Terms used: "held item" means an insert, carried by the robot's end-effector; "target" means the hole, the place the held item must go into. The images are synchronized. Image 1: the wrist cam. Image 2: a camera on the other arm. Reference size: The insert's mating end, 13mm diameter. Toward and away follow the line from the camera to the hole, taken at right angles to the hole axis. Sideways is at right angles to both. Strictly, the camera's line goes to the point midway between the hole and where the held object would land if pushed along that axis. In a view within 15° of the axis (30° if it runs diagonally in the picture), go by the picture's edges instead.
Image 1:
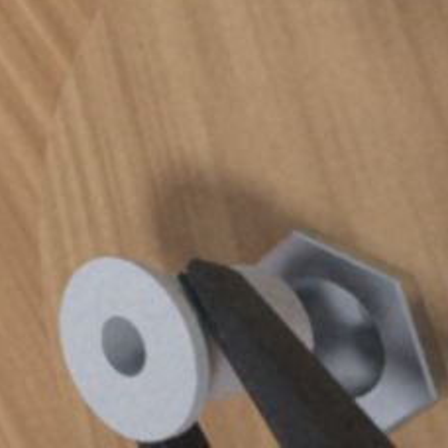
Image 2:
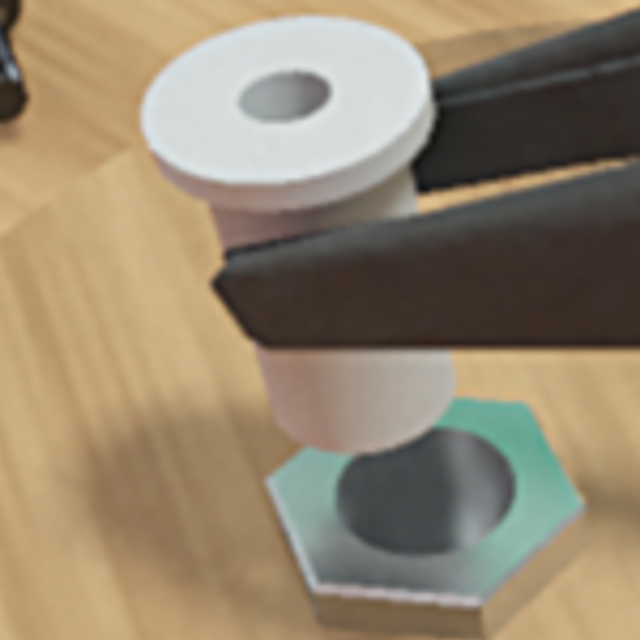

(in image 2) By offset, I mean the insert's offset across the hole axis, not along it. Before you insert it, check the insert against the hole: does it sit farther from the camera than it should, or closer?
Farther

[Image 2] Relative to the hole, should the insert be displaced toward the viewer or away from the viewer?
Toward the viewer

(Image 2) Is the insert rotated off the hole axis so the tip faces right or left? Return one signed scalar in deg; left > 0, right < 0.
-3

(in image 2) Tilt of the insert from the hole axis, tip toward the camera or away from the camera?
toward

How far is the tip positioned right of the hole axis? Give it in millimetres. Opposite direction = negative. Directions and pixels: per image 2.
-3

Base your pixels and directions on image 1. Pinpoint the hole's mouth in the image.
(324, 336)

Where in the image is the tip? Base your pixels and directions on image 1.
(258, 323)

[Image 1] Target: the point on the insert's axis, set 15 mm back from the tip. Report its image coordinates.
(176, 337)

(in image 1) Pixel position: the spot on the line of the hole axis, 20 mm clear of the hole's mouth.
(230, 368)

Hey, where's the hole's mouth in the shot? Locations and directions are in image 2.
(426, 489)

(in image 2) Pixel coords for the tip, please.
(364, 390)

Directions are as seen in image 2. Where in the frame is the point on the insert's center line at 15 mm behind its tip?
(316, 214)

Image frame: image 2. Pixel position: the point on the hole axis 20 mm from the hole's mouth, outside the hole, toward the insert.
(389, 275)

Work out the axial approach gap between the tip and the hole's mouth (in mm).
8

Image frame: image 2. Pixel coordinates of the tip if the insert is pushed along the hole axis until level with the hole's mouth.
(380, 475)

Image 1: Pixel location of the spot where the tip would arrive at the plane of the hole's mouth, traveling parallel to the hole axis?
(296, 312)

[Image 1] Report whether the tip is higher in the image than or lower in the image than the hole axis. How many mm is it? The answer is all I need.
3 mm higher

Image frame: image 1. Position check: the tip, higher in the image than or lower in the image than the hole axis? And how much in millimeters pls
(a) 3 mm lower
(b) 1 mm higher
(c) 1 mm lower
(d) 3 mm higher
d

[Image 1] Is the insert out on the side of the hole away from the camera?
Yes

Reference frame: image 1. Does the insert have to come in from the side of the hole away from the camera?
Yes
